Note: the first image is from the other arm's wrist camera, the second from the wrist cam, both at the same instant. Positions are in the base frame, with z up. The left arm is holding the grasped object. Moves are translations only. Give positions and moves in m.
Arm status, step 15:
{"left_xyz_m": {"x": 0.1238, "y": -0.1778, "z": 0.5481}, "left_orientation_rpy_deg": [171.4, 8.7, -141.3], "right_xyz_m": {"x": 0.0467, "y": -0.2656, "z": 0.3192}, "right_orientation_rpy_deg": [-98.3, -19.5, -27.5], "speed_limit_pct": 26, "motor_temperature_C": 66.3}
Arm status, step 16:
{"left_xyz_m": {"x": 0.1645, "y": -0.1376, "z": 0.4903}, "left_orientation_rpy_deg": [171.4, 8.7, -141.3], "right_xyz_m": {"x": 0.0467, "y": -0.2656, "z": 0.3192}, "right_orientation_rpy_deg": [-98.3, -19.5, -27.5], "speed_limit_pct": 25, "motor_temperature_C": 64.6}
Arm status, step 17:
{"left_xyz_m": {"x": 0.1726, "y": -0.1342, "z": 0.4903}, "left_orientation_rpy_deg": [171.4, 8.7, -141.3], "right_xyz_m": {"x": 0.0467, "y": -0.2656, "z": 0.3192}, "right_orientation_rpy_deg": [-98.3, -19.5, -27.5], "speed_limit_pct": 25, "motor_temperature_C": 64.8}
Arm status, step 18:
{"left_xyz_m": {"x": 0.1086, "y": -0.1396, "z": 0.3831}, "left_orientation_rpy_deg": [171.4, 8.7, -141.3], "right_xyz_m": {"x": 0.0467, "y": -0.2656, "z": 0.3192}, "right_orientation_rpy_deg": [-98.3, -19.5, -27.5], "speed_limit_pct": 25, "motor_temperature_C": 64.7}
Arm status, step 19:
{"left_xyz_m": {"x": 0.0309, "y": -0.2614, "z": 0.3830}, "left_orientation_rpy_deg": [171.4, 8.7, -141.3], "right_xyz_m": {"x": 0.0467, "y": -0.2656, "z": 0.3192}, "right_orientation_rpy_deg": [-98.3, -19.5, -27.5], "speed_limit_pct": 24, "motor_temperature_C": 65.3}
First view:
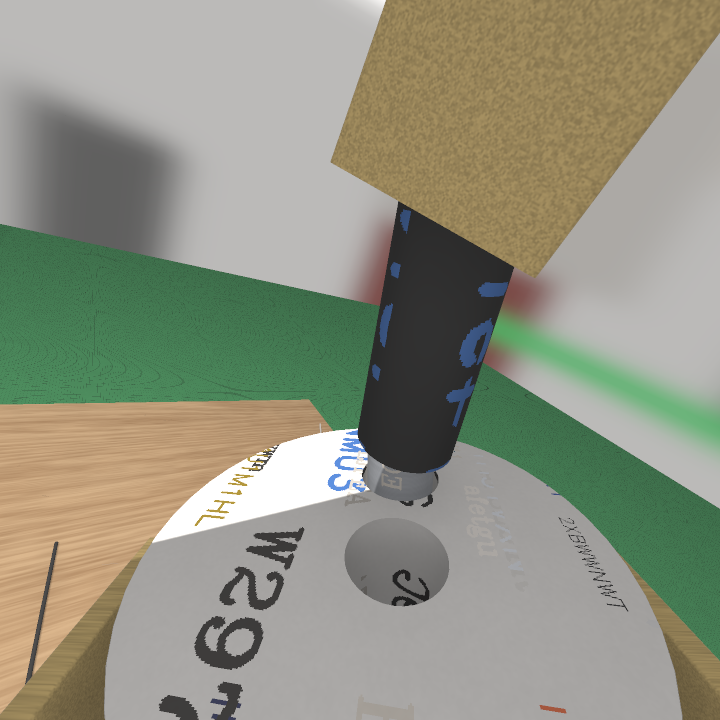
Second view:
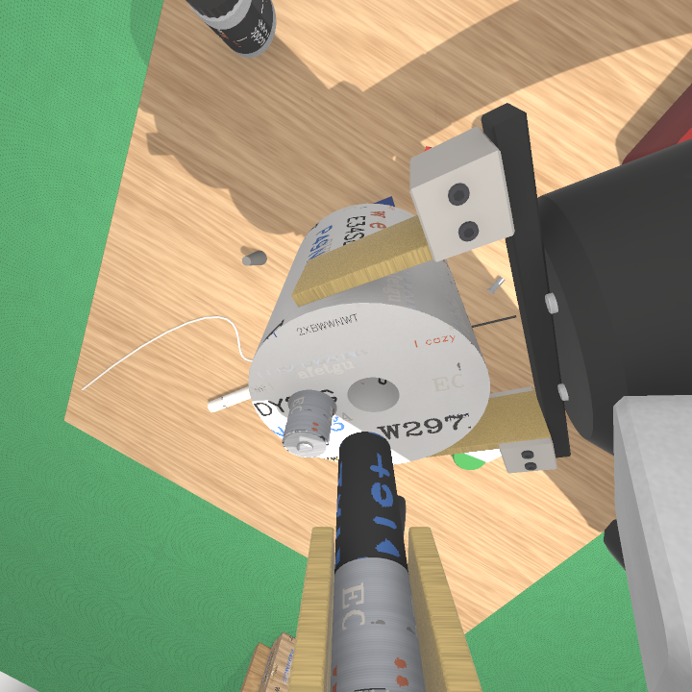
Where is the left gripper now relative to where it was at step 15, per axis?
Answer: {"x": -0.0929, "y": -0.0836, "z": -0.1651}

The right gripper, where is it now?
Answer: {"x": 0.0467, "y": -0.2656, "z": 0.3192}
